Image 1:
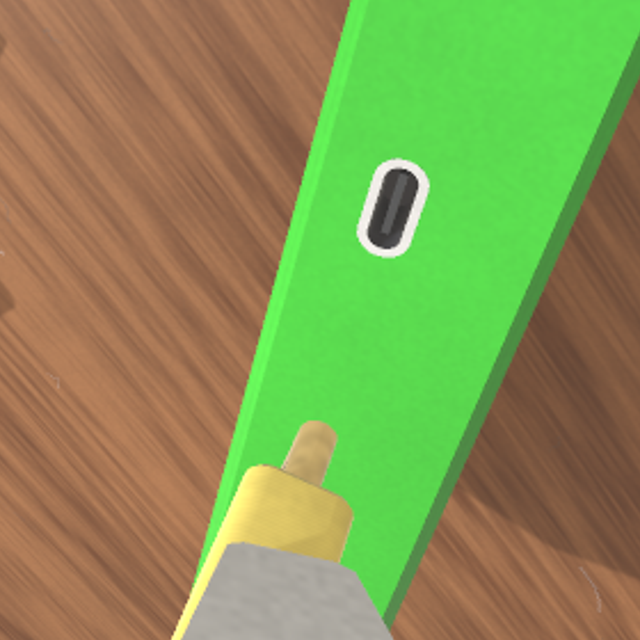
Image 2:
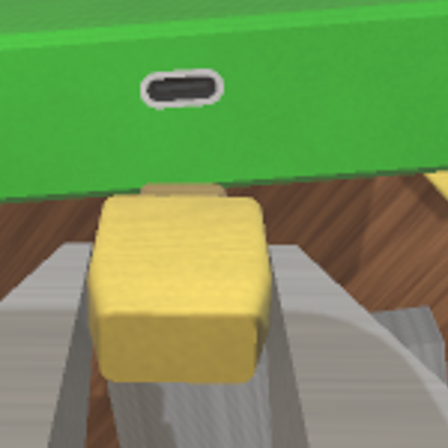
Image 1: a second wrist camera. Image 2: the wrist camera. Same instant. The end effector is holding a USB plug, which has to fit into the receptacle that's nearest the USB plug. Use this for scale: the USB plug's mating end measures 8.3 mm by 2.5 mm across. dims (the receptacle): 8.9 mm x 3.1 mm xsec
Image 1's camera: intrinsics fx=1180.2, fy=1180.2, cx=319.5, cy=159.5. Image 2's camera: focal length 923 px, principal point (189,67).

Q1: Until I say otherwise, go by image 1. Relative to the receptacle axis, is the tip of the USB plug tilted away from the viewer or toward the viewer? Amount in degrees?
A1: 0°
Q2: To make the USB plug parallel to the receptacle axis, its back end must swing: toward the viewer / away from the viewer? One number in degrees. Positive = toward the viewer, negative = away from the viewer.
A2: 0
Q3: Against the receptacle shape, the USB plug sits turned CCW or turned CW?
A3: CW
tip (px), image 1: (305,460)
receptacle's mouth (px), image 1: (392,209)
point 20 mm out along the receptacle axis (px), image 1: (335,362)
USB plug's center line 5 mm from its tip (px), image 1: (283,518)
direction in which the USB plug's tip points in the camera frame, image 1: [0.26, -0.52, 0.81]
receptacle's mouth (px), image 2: (181,88)
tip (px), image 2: (183,194)
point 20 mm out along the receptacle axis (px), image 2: (178,150)
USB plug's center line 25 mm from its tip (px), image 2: (177,347)
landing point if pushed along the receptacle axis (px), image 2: (186,91)
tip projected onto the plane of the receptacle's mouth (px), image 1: (398,205)
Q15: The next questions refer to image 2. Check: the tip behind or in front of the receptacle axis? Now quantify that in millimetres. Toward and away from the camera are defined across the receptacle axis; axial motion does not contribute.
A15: 0 mm
